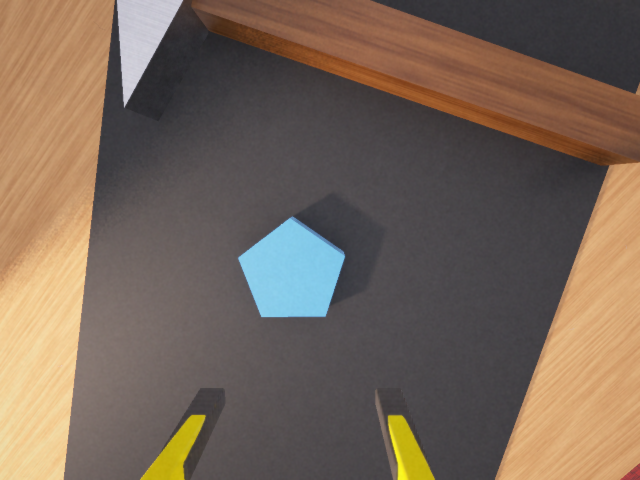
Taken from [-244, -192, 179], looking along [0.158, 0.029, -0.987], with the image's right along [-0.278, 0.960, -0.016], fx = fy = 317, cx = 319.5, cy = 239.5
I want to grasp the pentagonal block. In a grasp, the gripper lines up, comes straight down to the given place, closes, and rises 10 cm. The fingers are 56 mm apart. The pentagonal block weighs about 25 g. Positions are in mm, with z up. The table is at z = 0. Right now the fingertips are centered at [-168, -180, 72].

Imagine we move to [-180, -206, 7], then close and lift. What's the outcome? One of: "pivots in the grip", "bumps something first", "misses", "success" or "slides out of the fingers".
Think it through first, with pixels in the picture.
Open fingertips: [221, 292] and [320, 291]
Their height above the table: 7 mm
Way in: a finger hits the pentagonal block at [321, 289].
Answer: bumps something first

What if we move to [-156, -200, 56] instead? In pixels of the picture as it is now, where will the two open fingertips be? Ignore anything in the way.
[185, 383] and [315, 383]

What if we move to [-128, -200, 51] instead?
[175, 431] and [297, 431]

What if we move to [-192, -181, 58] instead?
[246, 322] and [385, 321]

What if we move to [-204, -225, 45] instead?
[162, 258] and [291, 257]

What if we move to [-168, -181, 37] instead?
[245, 348] and [361, 348]

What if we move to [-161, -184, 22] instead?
[243, 345] and [348, 344]

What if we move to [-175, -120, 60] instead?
[377, 400] and [514, 401]

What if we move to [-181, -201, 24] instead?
[219, 302] and [328, 302]
